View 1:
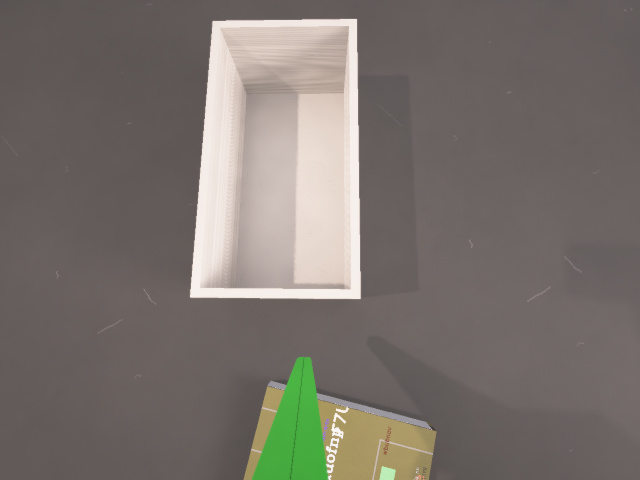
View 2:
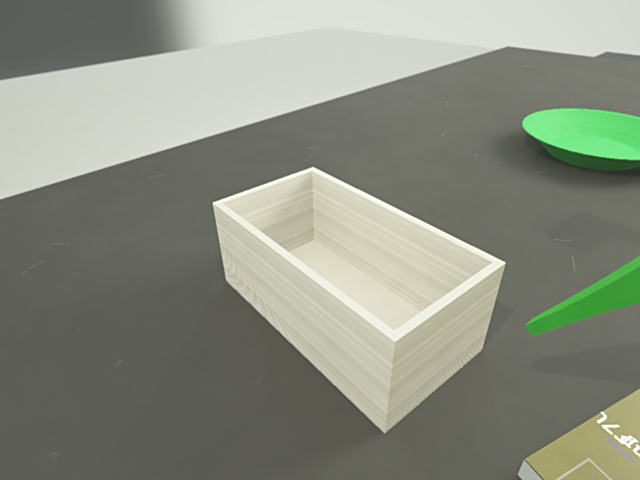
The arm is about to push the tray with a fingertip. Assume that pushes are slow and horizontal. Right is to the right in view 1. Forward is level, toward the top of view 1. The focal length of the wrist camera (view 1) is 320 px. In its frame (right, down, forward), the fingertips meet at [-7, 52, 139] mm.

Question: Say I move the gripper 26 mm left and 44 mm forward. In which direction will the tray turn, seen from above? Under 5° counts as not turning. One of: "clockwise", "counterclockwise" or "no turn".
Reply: clockwise

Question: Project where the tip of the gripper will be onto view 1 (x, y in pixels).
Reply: [249, 259]
